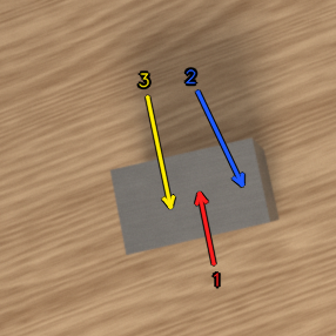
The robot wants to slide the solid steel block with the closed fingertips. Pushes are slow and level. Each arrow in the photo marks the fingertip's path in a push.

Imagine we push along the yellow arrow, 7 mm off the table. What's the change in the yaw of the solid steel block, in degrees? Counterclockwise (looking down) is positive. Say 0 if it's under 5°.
34
